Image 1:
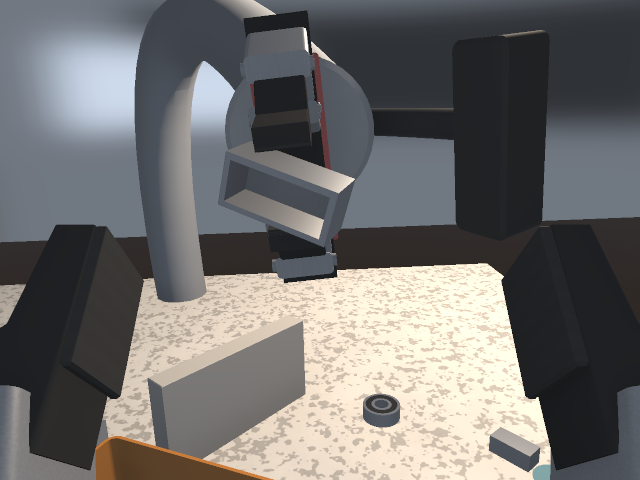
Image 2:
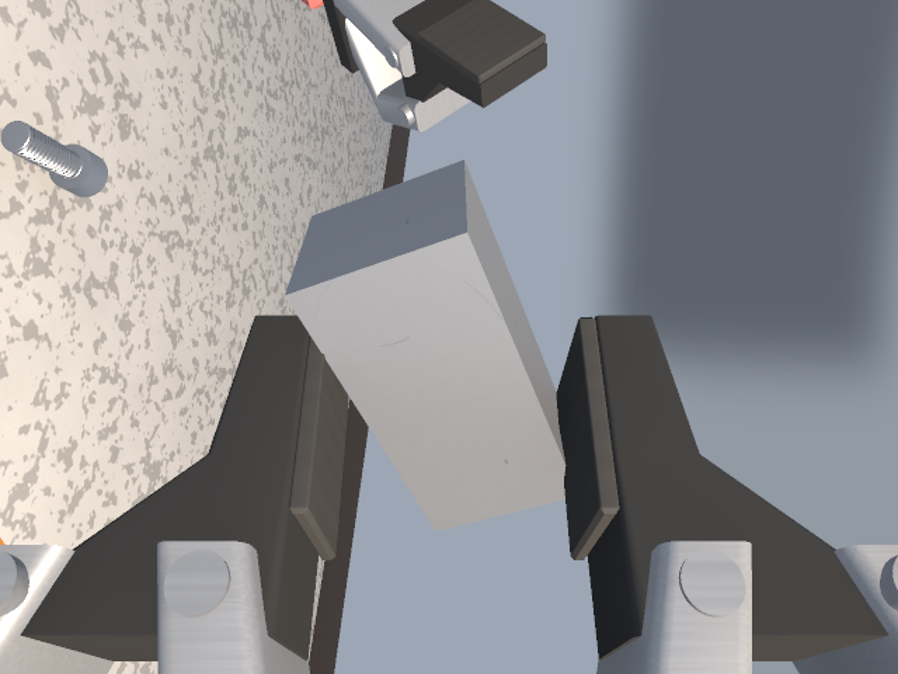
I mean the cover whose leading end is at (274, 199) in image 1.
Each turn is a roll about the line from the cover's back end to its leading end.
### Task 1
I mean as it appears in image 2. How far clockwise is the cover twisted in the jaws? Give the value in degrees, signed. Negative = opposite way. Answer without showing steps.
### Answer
-21

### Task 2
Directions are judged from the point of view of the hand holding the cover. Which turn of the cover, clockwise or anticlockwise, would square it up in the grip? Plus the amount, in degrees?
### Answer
clockwise, 21°

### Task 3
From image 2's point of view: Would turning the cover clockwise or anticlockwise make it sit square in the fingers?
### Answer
clockwise

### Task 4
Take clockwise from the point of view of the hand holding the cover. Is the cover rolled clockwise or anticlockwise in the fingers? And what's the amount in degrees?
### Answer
anticlockwise, 21°
